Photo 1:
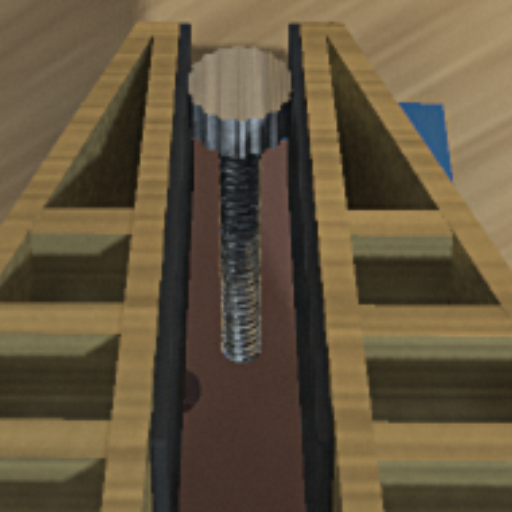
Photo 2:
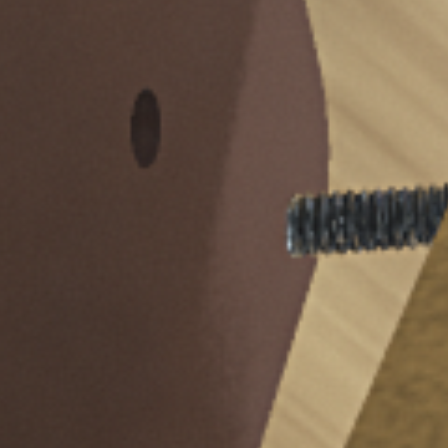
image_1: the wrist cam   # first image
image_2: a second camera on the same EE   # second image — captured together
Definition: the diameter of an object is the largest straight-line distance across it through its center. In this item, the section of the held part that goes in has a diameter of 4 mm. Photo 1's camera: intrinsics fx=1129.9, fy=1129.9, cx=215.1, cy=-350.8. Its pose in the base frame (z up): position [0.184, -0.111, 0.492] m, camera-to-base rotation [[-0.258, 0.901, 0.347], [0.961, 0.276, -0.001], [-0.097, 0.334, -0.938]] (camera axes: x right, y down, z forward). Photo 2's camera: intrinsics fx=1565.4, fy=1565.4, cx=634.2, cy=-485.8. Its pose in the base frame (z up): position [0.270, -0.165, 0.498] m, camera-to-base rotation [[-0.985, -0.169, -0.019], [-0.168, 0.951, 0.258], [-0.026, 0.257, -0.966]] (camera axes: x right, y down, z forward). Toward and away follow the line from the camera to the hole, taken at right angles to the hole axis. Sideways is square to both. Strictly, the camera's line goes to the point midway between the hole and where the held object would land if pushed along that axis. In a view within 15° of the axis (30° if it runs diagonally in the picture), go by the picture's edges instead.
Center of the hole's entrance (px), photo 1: (176, 390)
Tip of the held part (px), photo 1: (241, 346)
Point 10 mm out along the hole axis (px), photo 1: (169, 318)
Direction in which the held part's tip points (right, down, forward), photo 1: [0.01, 0.94, 0.33]
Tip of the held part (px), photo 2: (292, 225)
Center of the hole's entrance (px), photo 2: (146, 128)
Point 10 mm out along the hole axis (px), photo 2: (292, 111)
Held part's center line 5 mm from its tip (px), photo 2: (367, 220)
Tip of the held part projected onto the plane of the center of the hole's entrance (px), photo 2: (161, 240)
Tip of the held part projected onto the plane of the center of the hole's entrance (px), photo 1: (245, 412)
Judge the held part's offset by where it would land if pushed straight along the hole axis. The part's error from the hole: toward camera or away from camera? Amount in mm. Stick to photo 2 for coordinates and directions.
Away from camera, 2.7 mm.
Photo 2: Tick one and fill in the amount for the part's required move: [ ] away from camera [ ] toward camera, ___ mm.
Toward camera, 2.7 mm
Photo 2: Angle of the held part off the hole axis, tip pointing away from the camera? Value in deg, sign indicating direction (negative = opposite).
-1
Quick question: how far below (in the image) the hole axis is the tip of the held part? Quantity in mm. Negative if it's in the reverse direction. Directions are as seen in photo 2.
7.0
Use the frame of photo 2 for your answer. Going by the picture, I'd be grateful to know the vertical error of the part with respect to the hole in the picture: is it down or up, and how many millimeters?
Down, 7.0 mm
